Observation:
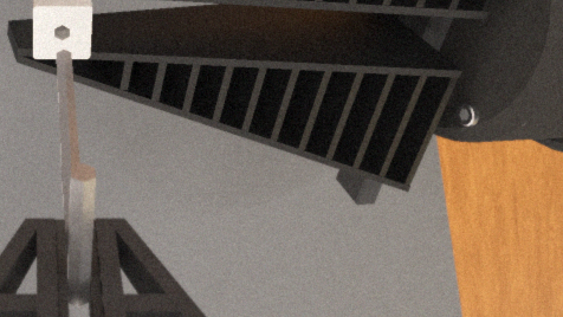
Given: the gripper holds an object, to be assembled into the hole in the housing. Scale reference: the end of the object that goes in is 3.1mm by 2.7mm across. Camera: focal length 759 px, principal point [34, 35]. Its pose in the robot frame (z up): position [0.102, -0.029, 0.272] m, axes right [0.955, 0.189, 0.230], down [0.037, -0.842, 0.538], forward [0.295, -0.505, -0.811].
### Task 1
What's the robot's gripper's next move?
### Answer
Move the object 0.7 mm to the far side. Then slide it straight in.
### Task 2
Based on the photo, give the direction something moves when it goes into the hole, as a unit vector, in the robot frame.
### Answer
[0.23, 0.00, -0.97]
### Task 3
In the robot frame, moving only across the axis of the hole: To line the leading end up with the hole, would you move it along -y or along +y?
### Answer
-y
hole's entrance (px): [62, 33]
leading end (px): [63, 55]
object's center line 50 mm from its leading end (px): [77, 276]
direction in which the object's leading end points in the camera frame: [0.00, -0.51, 0.86]
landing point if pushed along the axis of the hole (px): [62, 30]
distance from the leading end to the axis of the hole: 0.7 mm
